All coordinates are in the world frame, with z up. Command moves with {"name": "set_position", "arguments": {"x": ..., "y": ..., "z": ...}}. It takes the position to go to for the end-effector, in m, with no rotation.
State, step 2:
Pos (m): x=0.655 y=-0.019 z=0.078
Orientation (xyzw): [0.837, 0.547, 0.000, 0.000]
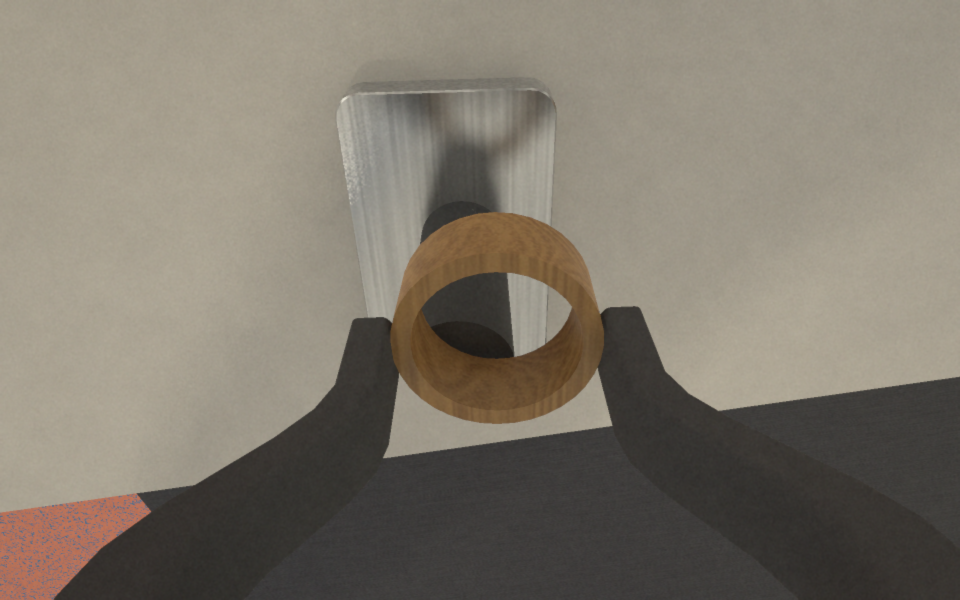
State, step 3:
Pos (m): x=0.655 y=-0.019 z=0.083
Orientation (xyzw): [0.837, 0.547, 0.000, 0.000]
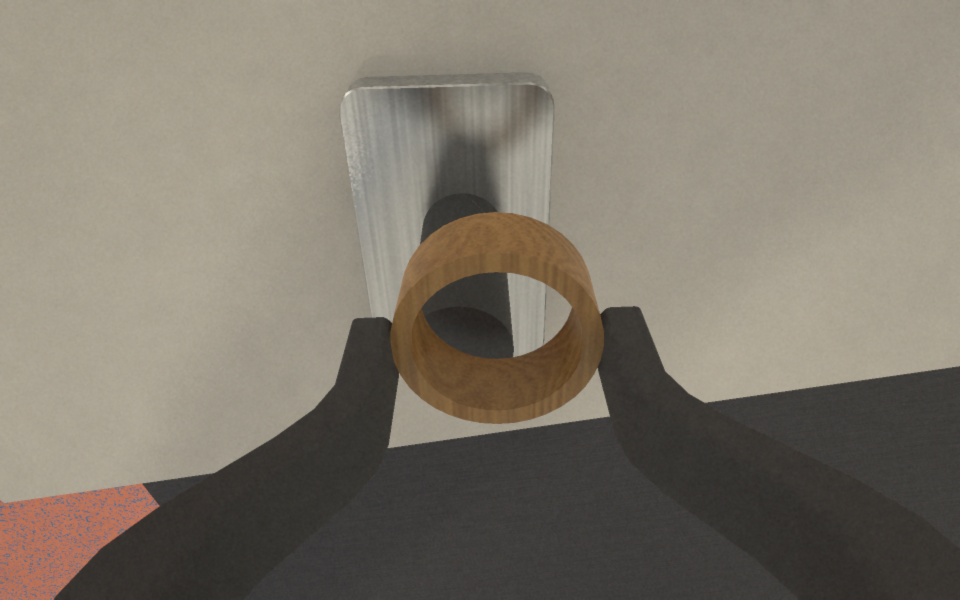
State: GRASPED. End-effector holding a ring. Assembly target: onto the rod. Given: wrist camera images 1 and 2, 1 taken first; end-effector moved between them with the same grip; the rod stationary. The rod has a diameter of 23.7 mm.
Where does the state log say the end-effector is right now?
x=0.655 y=-0.019 z=0.083
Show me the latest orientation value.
[0.837, 0.547, 0.000, 0.000]
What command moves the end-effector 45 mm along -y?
{"name": "set_position", "arguments": {"x": 0.655, "y": -0.064, "z": 0.083}}
